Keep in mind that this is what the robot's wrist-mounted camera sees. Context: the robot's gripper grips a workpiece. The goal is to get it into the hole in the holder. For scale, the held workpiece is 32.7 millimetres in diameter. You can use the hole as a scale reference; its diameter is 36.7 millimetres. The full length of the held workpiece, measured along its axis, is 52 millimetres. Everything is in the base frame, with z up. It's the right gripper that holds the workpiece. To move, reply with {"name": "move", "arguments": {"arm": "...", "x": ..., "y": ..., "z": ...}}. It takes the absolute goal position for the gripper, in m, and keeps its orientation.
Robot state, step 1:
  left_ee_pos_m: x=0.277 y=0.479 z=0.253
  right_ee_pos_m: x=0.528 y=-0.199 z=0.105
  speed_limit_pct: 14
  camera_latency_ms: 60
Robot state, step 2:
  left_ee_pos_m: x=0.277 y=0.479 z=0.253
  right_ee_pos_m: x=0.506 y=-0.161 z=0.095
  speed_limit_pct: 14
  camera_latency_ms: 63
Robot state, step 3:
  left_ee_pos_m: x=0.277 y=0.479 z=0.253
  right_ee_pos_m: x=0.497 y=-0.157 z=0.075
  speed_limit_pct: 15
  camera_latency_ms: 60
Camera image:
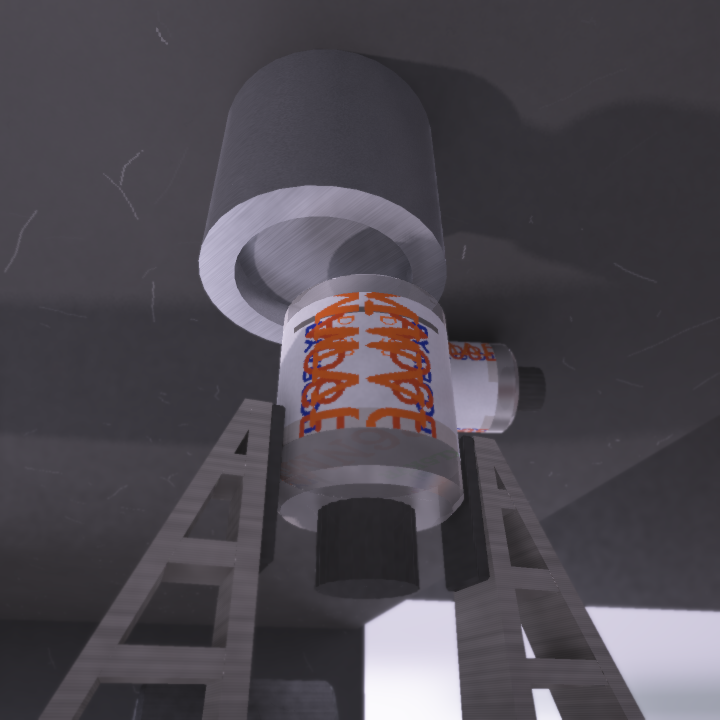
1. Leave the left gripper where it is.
{"name": "move", "arguments": {"arm": "left", "x": 0.277, "y": 0.479, "z": 0.253}}
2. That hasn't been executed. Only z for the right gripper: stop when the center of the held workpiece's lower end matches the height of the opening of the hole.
{"name": "move", "arguments": {"arm": "right", "x": 0.497, "y": -0.157, "z": 0.068}}
